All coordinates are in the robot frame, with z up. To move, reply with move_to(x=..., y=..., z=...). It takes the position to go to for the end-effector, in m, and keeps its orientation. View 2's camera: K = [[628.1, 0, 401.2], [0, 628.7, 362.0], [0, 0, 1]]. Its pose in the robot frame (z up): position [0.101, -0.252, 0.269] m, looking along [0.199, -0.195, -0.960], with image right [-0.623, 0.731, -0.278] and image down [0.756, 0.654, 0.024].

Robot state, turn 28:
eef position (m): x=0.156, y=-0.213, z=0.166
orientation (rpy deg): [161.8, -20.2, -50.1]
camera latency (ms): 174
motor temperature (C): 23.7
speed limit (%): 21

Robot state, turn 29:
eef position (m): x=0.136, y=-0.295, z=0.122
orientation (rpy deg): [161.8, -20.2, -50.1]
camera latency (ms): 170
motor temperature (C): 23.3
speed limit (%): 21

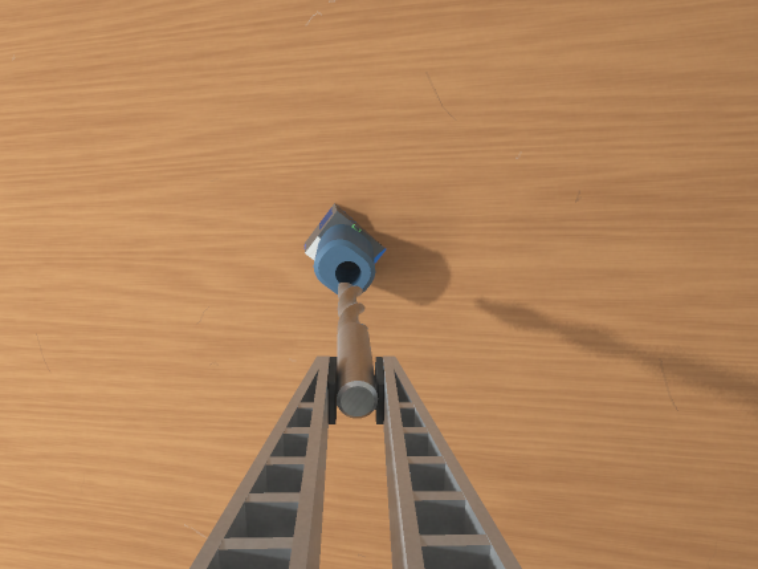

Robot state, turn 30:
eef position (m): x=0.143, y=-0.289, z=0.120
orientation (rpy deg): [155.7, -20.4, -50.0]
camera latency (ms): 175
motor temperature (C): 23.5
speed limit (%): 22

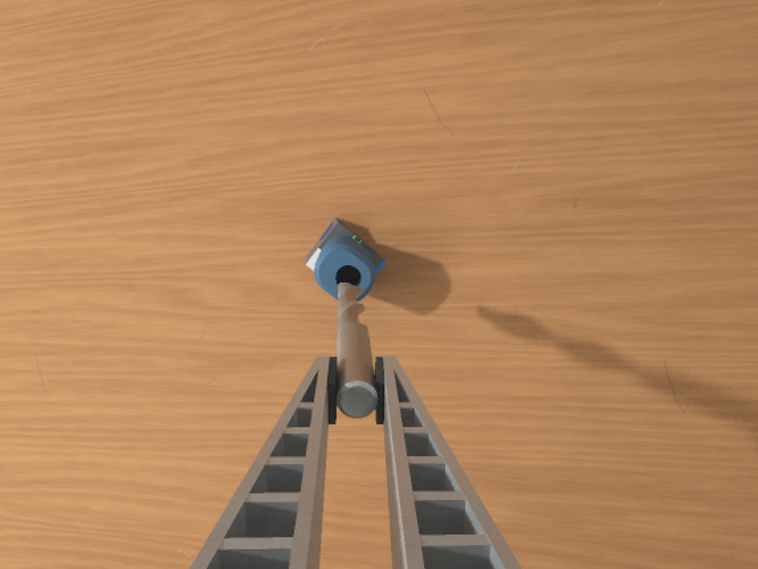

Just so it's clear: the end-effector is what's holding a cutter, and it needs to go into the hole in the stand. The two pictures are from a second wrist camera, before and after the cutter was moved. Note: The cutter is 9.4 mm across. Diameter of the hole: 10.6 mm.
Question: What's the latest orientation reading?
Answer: [155.7, -20.4, -50.0]
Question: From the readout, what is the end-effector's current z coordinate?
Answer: 0.120
